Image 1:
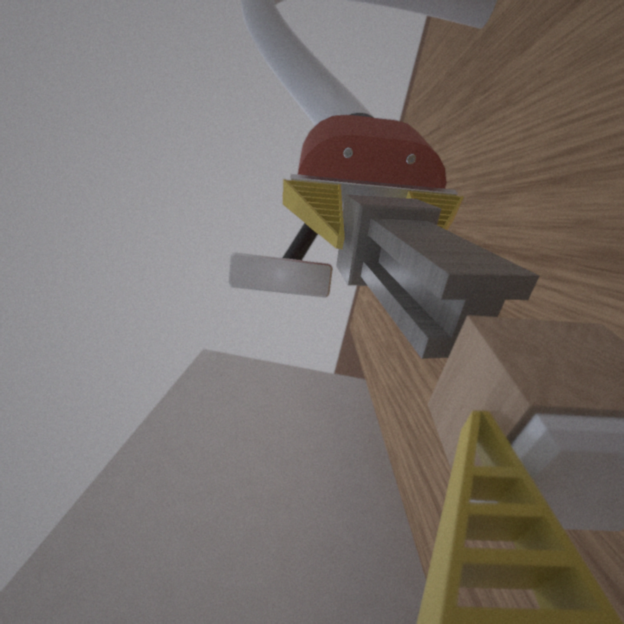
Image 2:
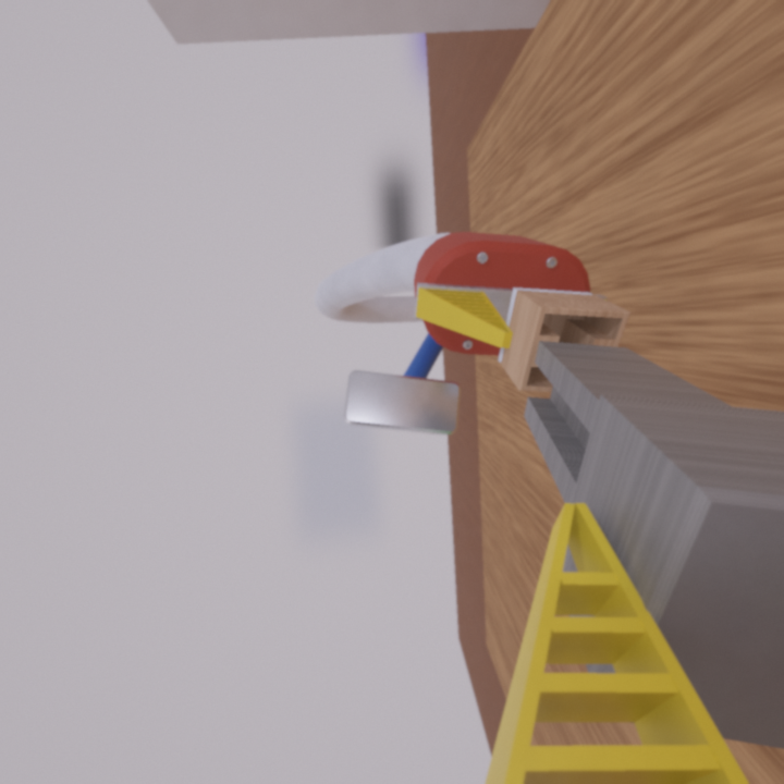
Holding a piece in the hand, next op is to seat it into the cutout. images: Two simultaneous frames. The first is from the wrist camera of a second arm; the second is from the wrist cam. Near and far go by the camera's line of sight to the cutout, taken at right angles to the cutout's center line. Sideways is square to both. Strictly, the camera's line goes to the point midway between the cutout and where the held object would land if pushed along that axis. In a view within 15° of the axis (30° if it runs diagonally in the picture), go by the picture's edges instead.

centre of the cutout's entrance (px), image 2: (572, 353)
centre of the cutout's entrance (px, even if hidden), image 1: (504, 367)

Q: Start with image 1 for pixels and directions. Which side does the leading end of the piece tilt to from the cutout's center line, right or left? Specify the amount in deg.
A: 10° right

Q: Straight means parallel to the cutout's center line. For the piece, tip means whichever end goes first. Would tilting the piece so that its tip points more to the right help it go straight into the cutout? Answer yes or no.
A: no
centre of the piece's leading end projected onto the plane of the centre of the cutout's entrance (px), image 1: (499, 349)

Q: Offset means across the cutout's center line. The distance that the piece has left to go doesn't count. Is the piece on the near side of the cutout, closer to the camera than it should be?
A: Yes

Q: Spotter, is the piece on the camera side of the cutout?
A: Yes
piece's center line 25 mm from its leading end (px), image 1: (431, 281)
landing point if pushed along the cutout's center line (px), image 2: (557, 368)
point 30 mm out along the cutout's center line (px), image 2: (622, 395)

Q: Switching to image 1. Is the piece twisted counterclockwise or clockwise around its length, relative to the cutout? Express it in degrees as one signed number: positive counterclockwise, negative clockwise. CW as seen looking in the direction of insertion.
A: 1

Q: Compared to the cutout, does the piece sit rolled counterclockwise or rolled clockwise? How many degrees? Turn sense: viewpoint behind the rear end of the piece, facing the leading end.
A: 1° counterclockwise
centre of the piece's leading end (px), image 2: (572, 383)
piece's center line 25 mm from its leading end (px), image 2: (603, 416)
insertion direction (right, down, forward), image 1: [-0.01, 0.58, -0.82]
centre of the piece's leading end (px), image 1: (477, 319)
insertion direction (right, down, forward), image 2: [-0.02, -0.46, 0.89]

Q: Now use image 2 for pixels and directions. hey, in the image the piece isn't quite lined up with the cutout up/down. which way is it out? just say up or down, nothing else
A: down

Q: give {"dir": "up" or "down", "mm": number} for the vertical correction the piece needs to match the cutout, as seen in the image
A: {"dir": "up", "mm": 6.7}
